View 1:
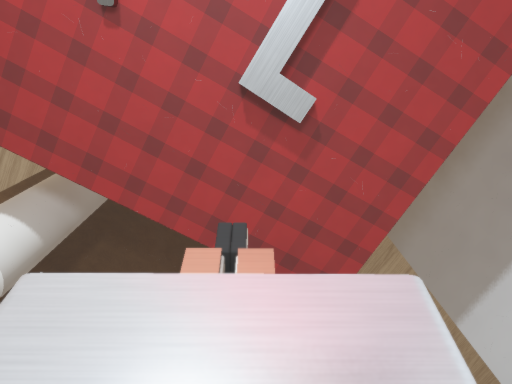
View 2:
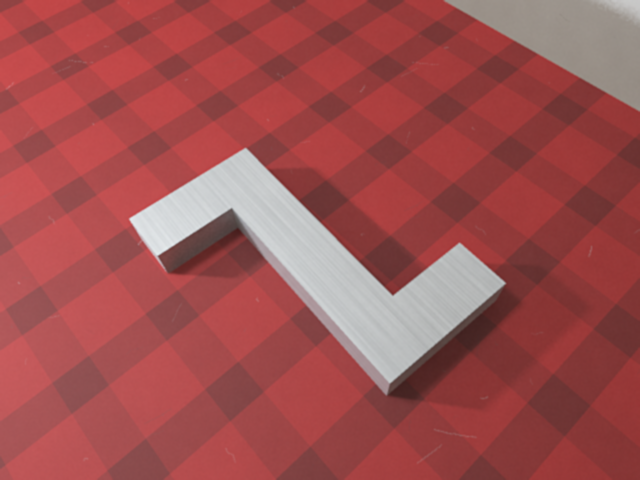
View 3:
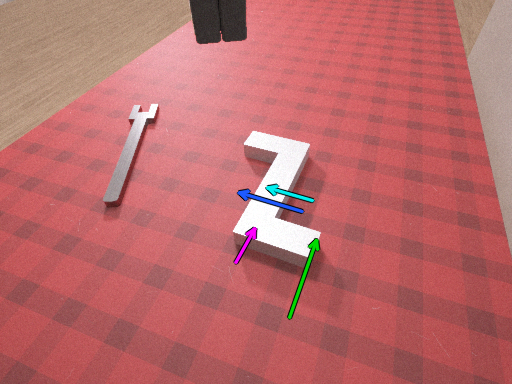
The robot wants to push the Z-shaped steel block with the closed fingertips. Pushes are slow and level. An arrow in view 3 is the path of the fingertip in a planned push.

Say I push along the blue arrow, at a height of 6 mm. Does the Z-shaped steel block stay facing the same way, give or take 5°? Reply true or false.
false
